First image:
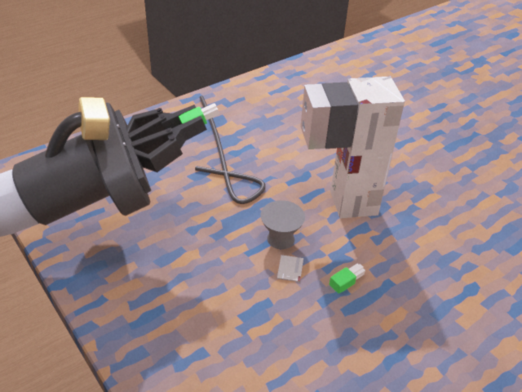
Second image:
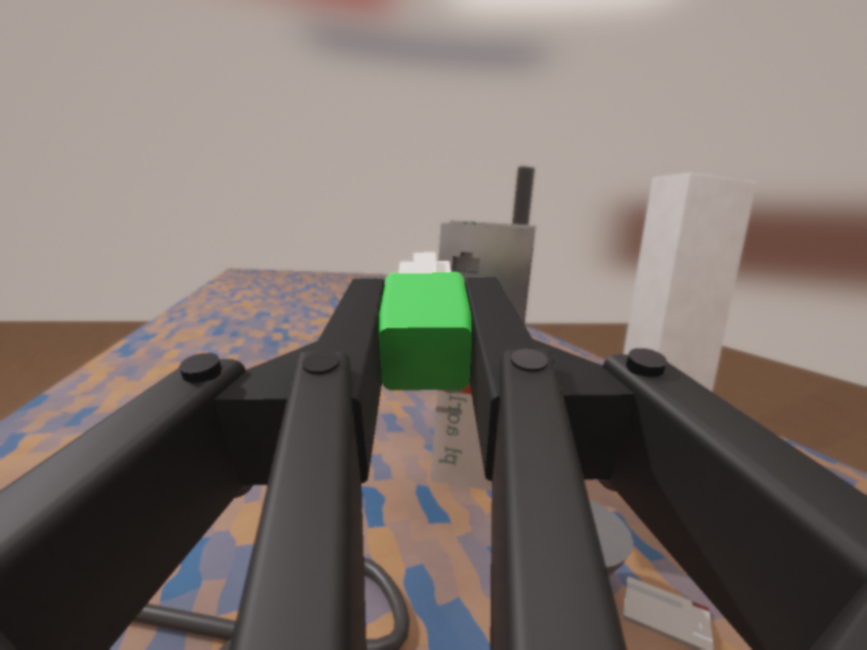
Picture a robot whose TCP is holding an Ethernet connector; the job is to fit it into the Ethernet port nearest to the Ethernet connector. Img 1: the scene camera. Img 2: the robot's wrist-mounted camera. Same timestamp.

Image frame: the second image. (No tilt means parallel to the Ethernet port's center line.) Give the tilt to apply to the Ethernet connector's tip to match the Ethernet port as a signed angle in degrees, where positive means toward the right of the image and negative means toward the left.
+11.0°
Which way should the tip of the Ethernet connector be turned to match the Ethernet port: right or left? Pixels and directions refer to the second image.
Right
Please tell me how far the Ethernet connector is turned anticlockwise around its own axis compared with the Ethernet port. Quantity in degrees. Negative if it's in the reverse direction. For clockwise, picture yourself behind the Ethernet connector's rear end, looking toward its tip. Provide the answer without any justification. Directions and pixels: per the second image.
+2.5
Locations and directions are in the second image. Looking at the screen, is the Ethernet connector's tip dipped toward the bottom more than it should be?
No
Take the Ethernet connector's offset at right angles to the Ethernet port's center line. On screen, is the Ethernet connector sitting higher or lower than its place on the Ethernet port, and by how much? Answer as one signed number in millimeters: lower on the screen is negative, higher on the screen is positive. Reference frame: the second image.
+3.0 mm
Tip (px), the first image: [217, 108]
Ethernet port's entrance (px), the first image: [305, 106]
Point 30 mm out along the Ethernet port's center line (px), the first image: [276, 107]
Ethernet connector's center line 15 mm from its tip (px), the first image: [203, 114]
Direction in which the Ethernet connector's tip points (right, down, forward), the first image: [0.90, -0.43, 0.08]
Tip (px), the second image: [424, 274]
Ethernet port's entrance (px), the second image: [465, 265]
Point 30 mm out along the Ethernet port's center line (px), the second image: [457, 269]
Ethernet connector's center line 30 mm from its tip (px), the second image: [425, 336]
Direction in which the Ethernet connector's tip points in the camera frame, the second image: [-0.02, -0.48, 0.88]
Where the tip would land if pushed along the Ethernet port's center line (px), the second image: [465, 258]
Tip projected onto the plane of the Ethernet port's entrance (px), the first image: [305, 103]
